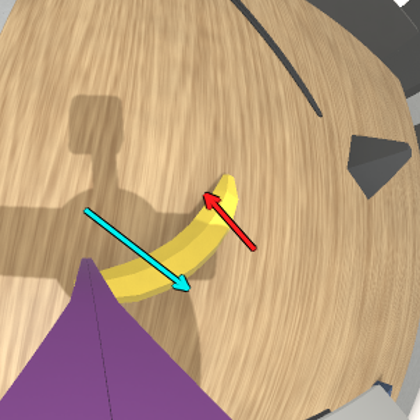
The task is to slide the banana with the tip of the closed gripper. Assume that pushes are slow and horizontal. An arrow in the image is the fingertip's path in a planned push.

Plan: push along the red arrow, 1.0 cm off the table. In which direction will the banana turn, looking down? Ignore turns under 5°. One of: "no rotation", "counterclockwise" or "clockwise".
counterclockwise
